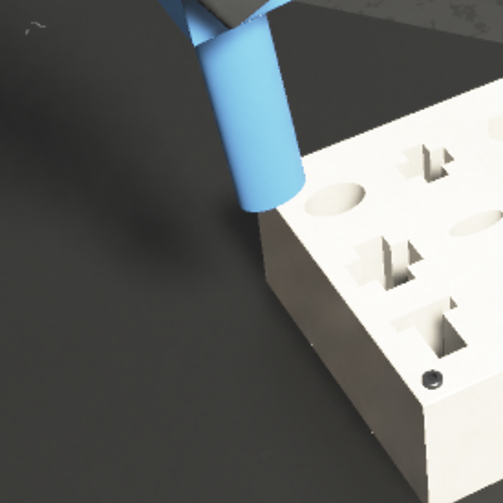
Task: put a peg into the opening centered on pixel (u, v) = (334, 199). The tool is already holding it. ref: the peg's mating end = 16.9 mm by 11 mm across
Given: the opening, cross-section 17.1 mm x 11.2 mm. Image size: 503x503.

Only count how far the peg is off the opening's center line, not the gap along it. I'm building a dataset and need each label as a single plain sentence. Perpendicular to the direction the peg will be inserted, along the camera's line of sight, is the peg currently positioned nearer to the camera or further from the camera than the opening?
It is positioned nearer to the camera.
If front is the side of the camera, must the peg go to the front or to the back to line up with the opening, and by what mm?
To the back, 40.5 mm.
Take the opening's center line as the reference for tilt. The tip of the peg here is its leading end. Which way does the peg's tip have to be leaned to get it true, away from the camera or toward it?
Toward
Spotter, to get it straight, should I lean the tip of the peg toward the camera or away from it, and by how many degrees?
Toward the camera, 3°
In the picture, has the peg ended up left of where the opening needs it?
Yes
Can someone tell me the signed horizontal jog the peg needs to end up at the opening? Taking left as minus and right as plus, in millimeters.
+14.9 mm
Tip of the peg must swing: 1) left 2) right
1
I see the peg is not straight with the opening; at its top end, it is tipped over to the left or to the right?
It is tipped to the left.
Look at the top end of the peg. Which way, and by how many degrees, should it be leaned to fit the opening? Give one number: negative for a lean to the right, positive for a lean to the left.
-5°
